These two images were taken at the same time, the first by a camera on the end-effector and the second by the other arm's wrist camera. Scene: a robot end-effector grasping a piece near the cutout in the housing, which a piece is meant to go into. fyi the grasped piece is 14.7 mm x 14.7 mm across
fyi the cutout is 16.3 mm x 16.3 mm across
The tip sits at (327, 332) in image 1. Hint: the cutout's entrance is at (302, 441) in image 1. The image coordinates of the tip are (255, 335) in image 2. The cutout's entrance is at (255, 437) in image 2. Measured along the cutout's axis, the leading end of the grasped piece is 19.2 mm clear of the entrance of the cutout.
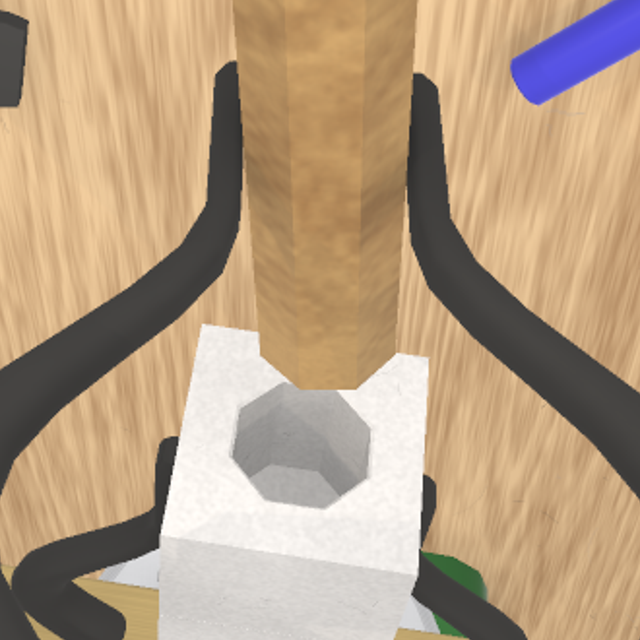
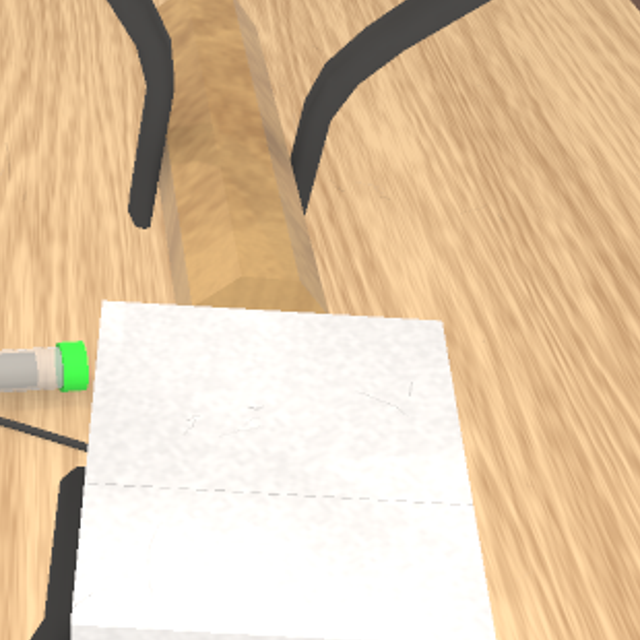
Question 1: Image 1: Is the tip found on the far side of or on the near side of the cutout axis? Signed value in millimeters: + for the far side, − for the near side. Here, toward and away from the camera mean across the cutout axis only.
2.9

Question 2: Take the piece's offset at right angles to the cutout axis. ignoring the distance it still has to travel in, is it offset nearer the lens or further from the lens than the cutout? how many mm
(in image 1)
further from the lens, 2.9 mm
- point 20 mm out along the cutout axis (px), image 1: (319, 349)
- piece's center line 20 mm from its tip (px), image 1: (326, 217)
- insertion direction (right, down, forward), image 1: [-0.06, 0.66, 0.75]
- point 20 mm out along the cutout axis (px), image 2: (252, 308)
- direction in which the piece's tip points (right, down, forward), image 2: [0.08, 0.76, -0.64]
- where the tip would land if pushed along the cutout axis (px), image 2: (258, 460)
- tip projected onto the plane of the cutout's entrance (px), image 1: (310, 421)

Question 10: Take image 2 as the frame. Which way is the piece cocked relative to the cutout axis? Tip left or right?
right

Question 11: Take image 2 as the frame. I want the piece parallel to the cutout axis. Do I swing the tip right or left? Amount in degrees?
6 deg left

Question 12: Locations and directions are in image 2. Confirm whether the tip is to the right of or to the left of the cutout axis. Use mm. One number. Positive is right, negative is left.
0.3
